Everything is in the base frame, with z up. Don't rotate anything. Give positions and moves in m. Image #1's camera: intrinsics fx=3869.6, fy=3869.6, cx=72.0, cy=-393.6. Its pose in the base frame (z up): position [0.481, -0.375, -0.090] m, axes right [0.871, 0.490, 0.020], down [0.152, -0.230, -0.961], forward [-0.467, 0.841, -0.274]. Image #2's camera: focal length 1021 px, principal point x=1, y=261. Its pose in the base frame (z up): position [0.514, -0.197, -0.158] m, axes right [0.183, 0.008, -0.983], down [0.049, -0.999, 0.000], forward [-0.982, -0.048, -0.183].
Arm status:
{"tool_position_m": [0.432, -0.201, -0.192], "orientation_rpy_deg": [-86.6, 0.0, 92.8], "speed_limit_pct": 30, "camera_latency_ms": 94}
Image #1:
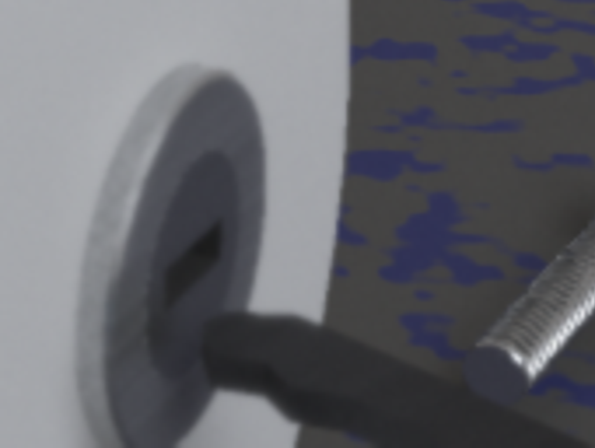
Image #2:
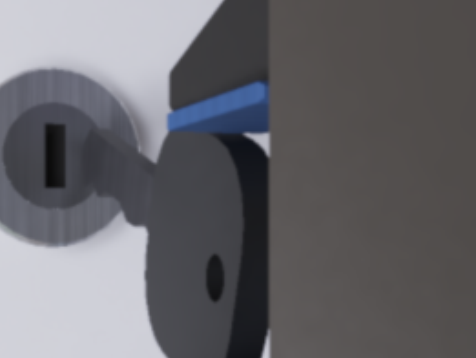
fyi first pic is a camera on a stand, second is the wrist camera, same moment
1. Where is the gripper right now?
[0.432, -0.201, -0.192]
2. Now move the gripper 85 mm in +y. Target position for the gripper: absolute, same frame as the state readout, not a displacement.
[0.432, -0.116, -0.192]
